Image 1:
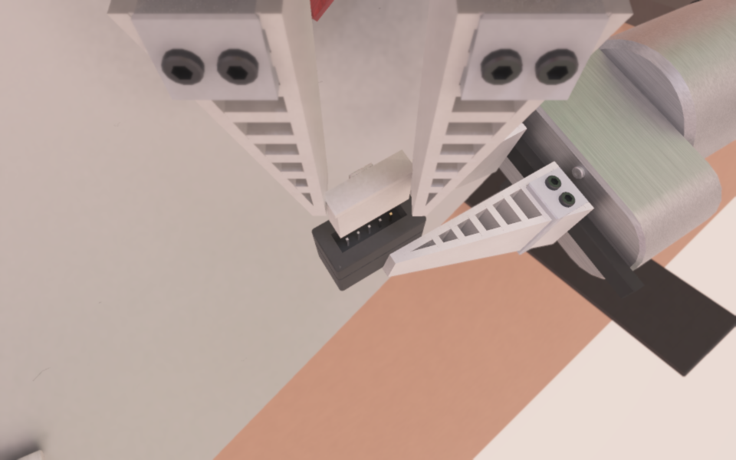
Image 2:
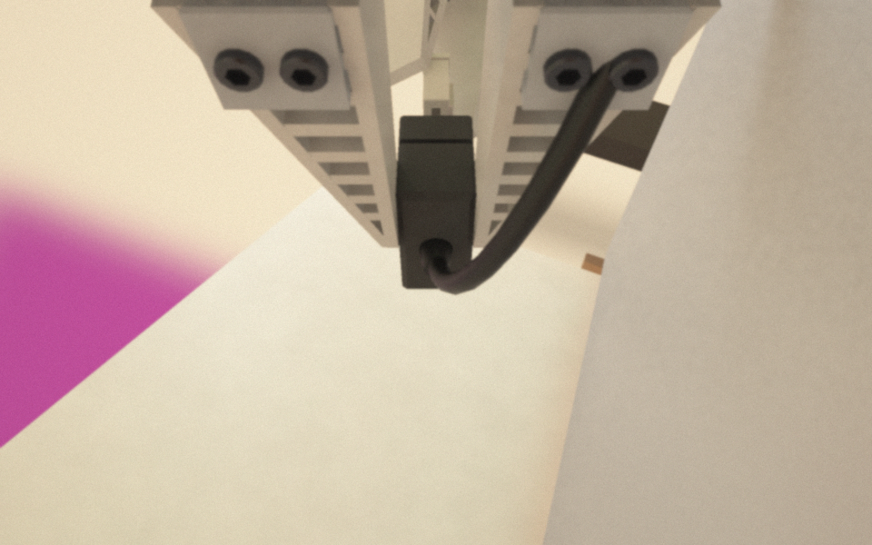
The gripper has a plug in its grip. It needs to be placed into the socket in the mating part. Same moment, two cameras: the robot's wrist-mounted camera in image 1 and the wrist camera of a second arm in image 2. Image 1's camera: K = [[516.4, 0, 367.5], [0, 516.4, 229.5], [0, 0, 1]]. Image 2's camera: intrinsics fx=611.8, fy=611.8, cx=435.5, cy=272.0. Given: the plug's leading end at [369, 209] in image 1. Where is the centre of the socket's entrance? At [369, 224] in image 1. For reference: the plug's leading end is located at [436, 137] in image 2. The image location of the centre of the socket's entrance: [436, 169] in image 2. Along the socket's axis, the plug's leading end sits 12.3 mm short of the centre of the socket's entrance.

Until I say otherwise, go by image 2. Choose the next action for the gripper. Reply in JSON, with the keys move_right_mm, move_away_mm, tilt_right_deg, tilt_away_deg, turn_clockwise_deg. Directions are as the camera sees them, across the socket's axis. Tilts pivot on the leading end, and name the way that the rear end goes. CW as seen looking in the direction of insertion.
{"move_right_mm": 0.0, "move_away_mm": 0.0, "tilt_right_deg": 0, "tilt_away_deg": 0, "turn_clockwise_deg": 0}

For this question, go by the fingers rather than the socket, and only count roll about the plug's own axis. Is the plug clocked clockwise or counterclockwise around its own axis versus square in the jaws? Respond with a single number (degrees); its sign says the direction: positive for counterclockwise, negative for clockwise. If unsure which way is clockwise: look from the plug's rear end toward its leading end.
32

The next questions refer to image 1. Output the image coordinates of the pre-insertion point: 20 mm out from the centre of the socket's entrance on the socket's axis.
[369, 199]

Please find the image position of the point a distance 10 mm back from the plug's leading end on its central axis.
[369, 196]

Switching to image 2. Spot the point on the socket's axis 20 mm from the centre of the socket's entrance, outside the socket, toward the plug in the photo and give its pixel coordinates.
[436, 118]

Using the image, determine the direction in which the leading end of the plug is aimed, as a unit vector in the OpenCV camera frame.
[0.00, 0.80, -0.61]

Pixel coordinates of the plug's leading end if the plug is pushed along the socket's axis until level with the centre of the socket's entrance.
[436, 169]

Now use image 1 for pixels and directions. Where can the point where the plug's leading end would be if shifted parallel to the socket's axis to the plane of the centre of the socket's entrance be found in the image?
[369, 224]
